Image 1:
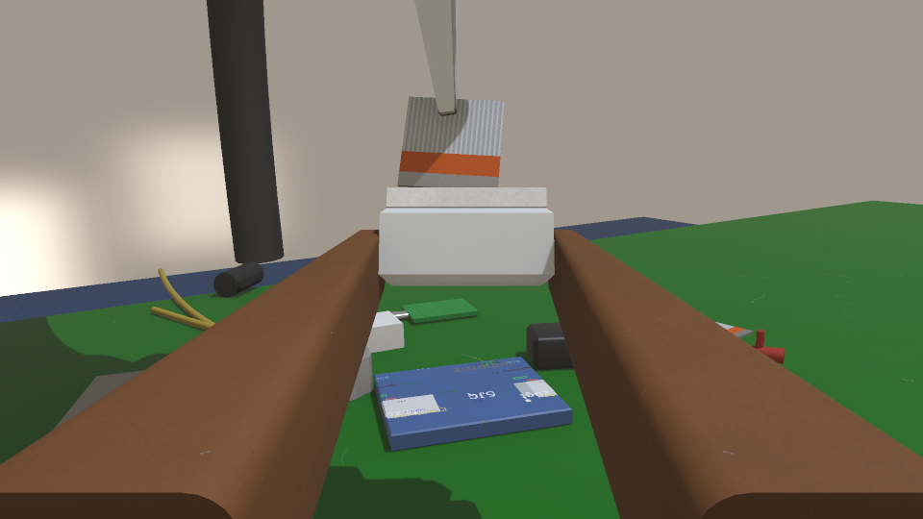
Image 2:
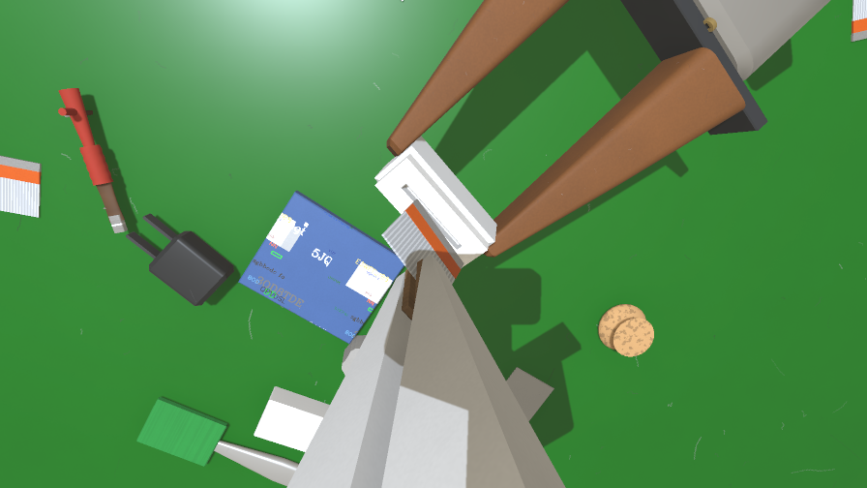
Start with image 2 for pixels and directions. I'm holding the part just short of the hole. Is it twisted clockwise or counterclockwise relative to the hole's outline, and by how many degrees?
Clockwise, 4.3 degrees.

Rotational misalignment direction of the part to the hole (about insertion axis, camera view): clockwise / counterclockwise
clockwise

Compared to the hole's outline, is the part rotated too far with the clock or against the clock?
with

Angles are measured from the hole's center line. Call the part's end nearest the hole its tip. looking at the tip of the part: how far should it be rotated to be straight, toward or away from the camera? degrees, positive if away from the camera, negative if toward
+4.5°

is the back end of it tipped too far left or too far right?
left

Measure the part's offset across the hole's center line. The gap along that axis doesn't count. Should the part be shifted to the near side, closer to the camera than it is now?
Yes

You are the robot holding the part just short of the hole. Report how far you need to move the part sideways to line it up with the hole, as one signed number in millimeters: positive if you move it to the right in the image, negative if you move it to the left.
-4 mm

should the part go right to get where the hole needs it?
no
